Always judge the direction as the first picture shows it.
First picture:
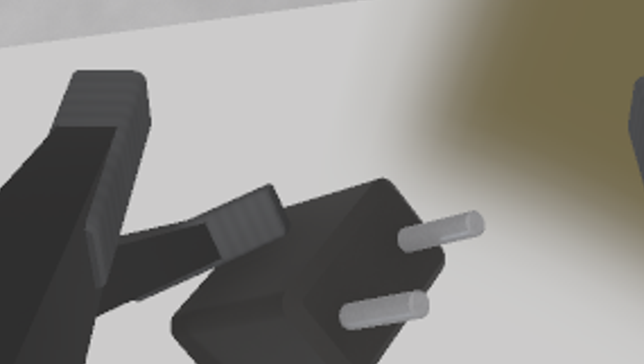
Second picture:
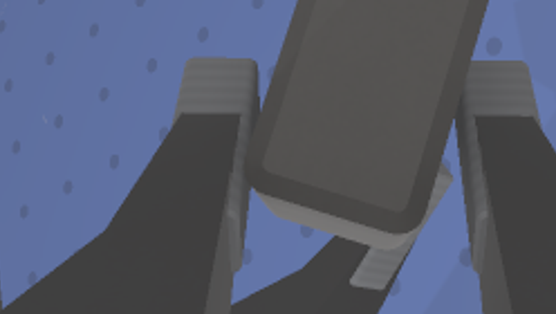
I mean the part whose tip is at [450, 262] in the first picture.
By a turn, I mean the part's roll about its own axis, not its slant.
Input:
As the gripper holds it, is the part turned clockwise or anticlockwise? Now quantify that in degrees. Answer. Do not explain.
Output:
16.8° anticlockwise
